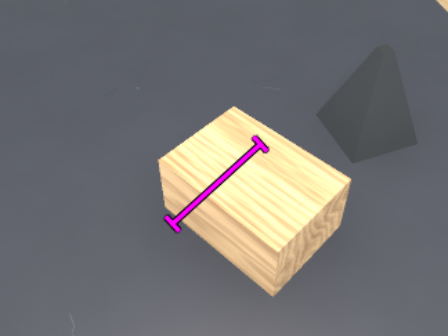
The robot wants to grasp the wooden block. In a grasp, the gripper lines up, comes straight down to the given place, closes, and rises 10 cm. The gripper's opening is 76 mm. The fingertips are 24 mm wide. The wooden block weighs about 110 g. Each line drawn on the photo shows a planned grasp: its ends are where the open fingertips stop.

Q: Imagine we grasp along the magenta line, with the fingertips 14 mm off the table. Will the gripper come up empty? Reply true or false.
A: false
